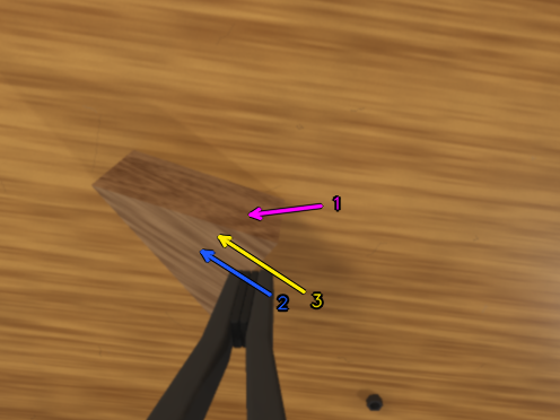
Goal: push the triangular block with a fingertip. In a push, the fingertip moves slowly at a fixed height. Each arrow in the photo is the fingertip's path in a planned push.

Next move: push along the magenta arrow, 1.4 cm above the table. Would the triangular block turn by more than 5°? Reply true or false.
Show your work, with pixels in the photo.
The push goes from [320, 206] to [251, 214].
In the photo, it goes mostly left.
The center of mass is at [207, 226]. Projected to the push's height, it's at [211, 219].
The push's line passes through the center of mass.
Pushing left, through the center of mass, slides it with almost no turn.
Answer: false
